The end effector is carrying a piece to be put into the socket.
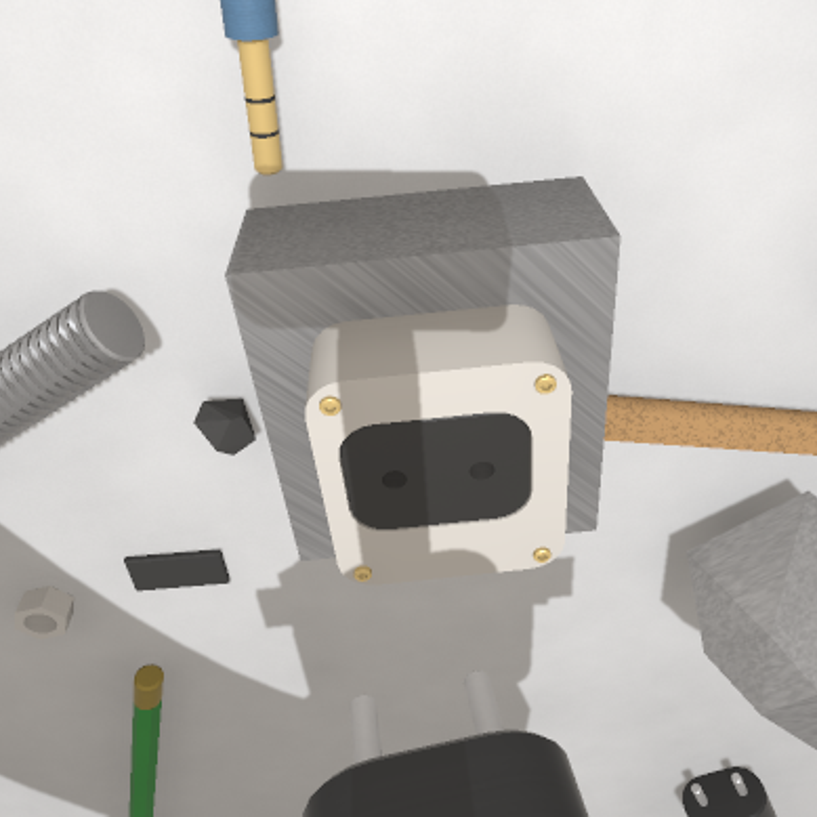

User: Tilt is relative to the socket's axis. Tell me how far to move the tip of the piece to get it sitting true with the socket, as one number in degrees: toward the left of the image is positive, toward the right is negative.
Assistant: -6°

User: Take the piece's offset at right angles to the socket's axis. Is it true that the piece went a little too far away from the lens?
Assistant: Yes

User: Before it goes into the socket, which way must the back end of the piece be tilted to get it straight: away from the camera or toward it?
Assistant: The back end must be tilted 8° away from the camera.

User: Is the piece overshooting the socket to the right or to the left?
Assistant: left

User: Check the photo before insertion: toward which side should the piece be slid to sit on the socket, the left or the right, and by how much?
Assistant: The right, 6.9 mm

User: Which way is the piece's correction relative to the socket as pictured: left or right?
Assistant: Right
